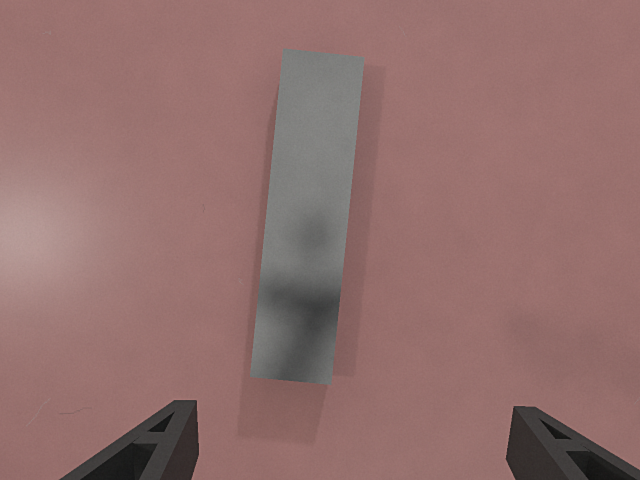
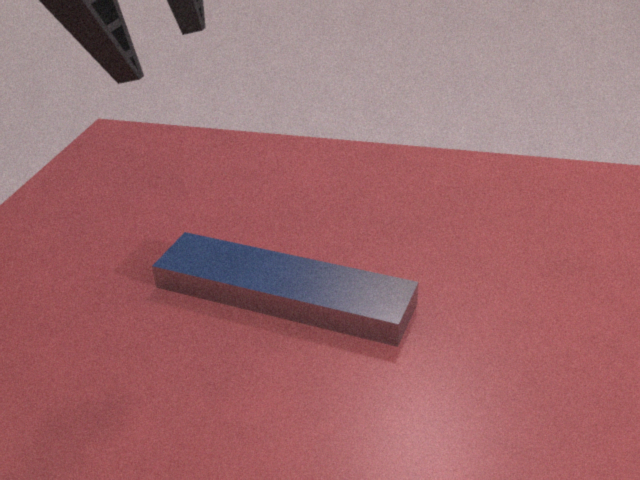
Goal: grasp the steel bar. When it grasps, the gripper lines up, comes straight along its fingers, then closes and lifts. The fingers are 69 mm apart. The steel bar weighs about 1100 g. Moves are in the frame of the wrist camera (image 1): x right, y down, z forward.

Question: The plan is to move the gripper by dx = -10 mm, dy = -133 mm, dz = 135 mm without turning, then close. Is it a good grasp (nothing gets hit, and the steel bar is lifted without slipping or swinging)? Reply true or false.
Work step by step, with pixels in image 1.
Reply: Open fingertips: (244, 54) and (383, 58)
Their height above the table: 35 mm
Way in: clear.
Between the pads: nothing. They close 15 mm short of it.
Answer: false
